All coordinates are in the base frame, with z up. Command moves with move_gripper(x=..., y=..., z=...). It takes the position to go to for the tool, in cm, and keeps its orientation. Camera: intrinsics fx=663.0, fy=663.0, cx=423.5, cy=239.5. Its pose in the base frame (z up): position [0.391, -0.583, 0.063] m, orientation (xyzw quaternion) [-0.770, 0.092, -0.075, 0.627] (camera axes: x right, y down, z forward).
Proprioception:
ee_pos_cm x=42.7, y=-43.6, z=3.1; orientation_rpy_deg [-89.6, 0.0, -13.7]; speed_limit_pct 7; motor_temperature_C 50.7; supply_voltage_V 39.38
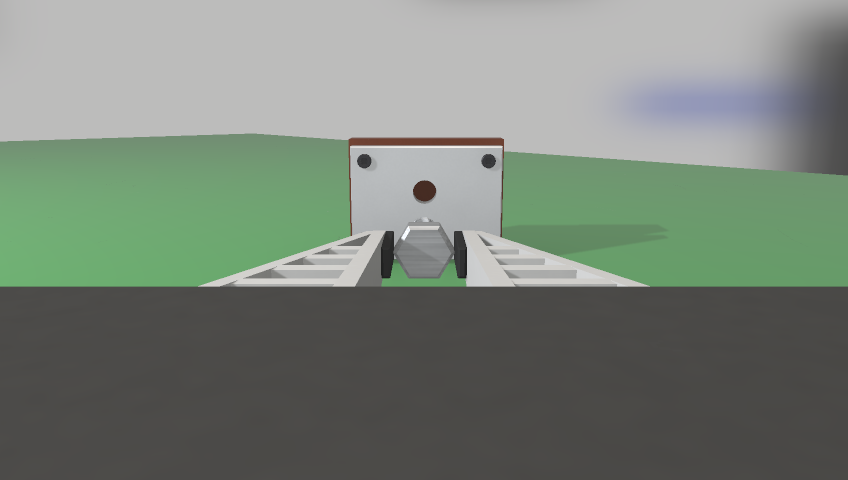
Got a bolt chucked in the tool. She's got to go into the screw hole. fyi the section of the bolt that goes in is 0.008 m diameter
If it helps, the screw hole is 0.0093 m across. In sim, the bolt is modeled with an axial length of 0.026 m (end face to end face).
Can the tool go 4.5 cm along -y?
move_gripper(x=42.7, y=-48.1, z=3.1)
